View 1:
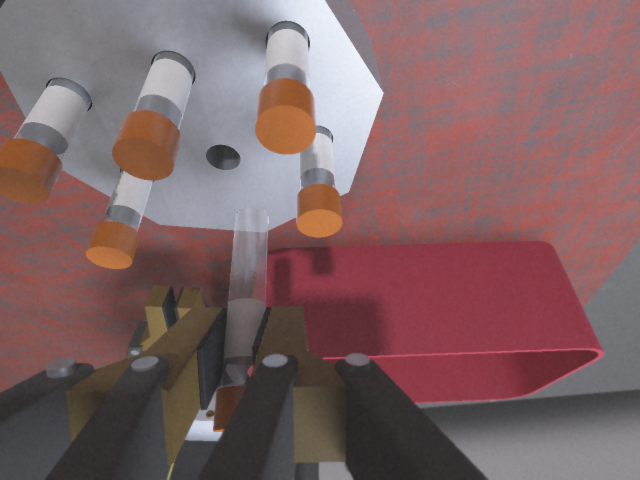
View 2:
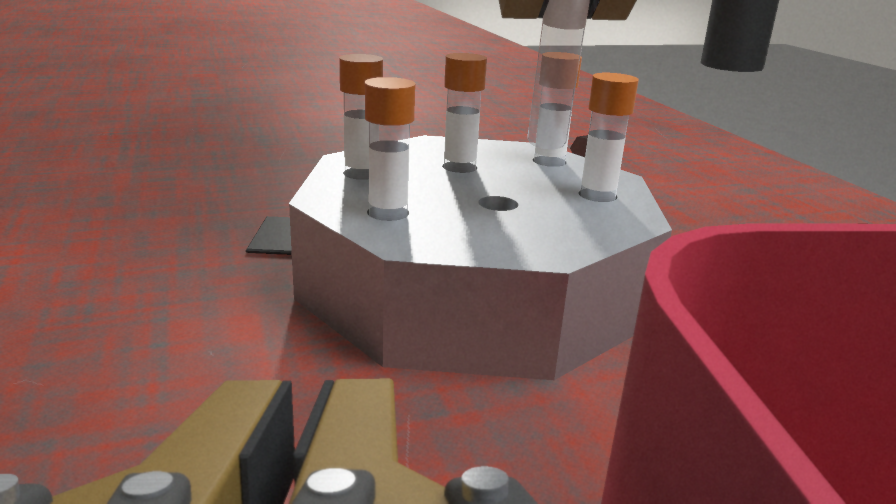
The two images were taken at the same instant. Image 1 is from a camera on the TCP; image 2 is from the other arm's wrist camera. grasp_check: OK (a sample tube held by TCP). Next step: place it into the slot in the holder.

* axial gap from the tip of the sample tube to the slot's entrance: 20 mm

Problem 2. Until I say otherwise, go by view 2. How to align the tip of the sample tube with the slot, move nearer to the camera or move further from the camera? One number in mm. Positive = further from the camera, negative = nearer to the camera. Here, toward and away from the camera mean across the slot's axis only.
4
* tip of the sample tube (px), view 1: [252, 214]
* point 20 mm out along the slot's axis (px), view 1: [216, 202]
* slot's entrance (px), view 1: [223, 157]
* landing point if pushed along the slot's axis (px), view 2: [538, 212]
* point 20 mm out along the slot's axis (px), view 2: [504, 134]
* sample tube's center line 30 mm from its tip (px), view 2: [563, 27]

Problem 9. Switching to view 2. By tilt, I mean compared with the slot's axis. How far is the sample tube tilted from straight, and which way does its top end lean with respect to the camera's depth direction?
5 degrees, top end toward the camera

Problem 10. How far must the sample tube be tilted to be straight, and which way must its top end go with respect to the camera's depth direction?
5 degrees, top end away from the camera
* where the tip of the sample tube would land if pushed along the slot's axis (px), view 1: [256, 170]
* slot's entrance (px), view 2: [498, 203]
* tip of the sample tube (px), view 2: [546, 142]
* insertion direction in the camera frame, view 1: [-0.04, -0.82, 0.58]
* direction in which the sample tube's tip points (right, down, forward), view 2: [-0.07, 0.86, 0.51]

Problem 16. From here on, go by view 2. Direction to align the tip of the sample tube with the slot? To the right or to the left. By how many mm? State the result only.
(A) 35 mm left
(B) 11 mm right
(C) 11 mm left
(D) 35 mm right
C

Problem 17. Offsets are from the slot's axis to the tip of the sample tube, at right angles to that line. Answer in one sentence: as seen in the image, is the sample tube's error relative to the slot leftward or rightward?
Its error is rightward.
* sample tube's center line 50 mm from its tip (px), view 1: [242, 376]
